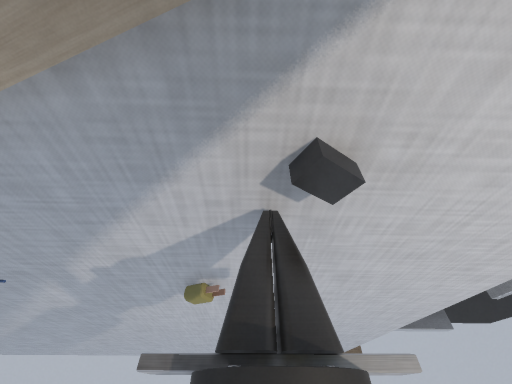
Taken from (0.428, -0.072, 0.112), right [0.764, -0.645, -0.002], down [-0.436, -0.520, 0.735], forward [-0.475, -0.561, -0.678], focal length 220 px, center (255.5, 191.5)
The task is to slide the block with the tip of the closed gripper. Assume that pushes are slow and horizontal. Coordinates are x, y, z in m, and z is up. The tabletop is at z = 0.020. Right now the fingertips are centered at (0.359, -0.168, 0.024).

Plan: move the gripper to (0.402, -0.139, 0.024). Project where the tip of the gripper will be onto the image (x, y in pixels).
(304, 155)

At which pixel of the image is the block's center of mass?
(325, 173)

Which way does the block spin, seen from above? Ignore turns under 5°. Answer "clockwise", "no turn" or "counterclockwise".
clockwise

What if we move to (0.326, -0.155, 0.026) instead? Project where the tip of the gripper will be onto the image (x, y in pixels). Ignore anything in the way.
(222, 227)

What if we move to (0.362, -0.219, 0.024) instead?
(312, 243)

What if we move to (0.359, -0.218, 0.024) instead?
(308, 244)

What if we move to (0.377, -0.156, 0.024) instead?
(282, 195)

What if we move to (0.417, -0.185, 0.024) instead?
(367, 190)
